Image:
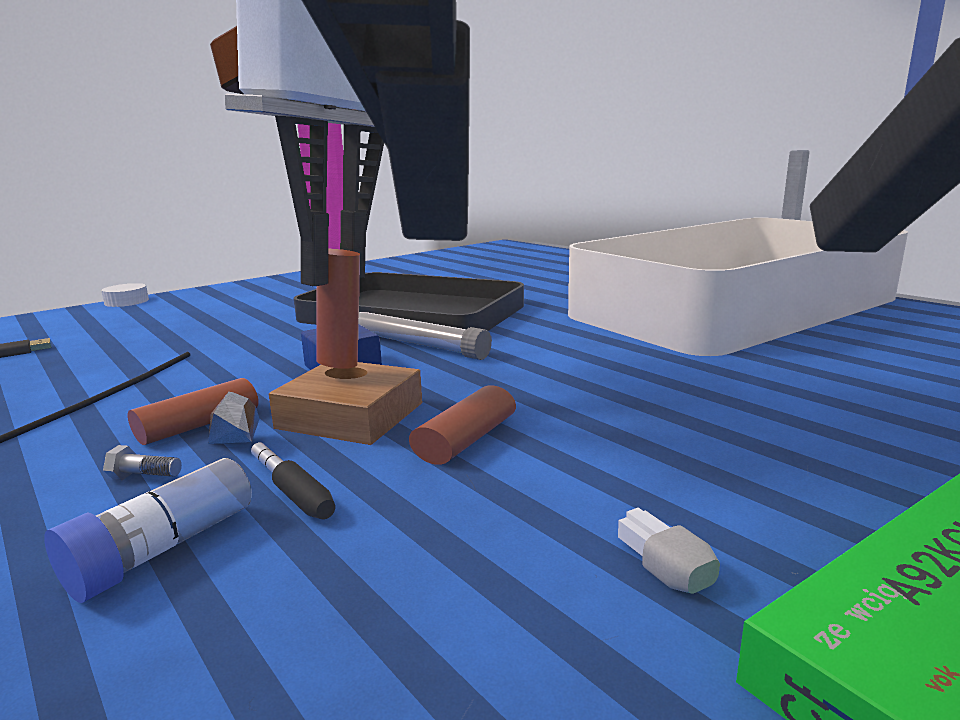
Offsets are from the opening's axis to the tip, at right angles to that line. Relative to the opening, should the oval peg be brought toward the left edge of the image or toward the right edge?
It should be brought toward the right edge.
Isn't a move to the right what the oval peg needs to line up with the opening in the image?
Yes
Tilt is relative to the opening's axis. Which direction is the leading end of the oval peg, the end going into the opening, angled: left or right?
left
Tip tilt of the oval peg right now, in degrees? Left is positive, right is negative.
+6°
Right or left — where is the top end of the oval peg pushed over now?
It is pushed over to the right.
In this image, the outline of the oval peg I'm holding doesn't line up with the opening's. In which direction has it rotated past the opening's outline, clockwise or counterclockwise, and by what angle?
Clockwise, 8°.
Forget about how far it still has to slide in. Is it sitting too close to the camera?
Yes
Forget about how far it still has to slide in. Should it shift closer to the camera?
No
